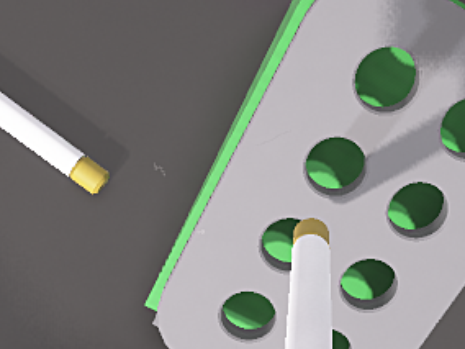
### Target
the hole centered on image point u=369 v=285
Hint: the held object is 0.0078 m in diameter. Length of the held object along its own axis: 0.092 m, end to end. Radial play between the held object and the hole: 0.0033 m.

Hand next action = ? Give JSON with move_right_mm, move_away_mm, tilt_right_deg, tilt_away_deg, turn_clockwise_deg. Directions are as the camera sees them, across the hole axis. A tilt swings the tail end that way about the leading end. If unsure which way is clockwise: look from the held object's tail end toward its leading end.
{"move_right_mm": 11.9, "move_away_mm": 23.0, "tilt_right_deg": 2, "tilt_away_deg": -3, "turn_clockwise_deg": 0}

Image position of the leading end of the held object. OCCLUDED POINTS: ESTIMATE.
(311, 232)

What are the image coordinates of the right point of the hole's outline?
(397, 282)

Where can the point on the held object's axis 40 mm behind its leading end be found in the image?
(309, 332)

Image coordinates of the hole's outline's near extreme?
(366, 260)

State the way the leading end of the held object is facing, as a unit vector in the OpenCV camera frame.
[0.04, -0.47, 0.88]

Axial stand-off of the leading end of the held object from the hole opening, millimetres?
15.3 mm

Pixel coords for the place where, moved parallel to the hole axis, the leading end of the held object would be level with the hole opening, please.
(310, 208)

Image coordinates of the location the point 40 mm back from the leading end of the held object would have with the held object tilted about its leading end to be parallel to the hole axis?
(315, 322)

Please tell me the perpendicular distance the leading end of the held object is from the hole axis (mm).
25.9 mm
